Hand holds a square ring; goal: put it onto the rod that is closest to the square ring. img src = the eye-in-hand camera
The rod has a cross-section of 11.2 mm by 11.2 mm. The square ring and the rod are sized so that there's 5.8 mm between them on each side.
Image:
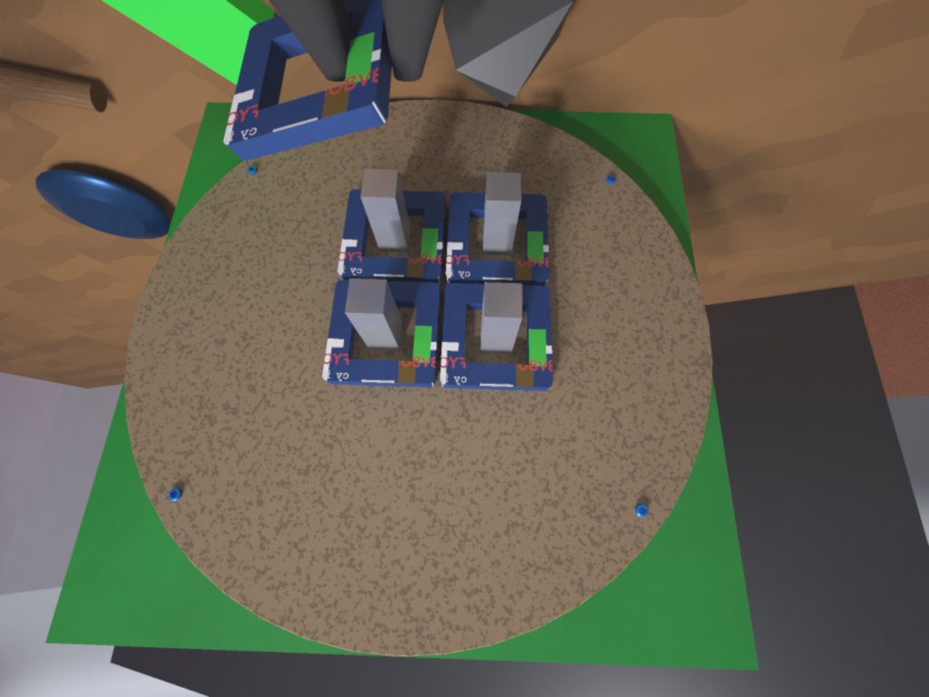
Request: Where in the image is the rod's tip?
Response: [379, 183]

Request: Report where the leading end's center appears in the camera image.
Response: [320, 81]

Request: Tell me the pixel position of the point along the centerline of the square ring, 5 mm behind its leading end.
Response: [307, 62]

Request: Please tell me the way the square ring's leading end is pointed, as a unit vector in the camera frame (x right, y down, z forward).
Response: [0.29, 0.32, 0.90]

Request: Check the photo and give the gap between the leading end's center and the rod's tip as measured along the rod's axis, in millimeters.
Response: 39.7 mm

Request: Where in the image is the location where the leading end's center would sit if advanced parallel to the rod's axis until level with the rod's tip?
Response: [358, 190]

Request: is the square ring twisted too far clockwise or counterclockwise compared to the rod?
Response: counterclockwise

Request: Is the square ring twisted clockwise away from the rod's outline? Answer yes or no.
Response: No

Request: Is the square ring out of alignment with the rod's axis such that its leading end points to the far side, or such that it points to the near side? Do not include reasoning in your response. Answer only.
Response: near side

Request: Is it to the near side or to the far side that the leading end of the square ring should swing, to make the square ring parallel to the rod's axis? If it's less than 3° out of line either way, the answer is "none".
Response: far side

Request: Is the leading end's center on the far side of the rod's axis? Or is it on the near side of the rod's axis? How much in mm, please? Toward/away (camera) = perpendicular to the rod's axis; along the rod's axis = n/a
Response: near side, 0.6 mm

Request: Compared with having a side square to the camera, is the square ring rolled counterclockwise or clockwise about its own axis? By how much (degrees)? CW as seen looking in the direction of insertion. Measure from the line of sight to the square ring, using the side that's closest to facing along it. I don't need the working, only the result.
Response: clockwise, 31.1°

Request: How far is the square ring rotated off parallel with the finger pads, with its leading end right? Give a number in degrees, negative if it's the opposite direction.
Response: 17.1

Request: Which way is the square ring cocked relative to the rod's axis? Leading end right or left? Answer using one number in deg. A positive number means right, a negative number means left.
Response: 16.2

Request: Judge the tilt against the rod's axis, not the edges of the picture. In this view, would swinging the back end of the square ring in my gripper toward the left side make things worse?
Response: Yes
